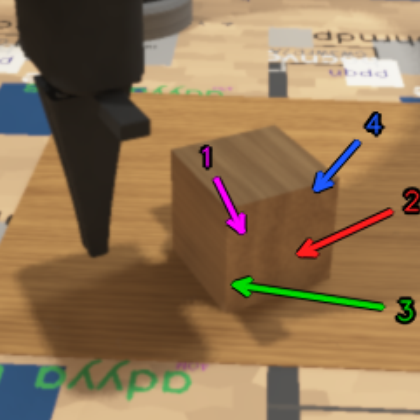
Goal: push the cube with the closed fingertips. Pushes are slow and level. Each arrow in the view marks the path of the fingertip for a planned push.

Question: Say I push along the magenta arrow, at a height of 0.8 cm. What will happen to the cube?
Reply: It slides along with almost no turn.
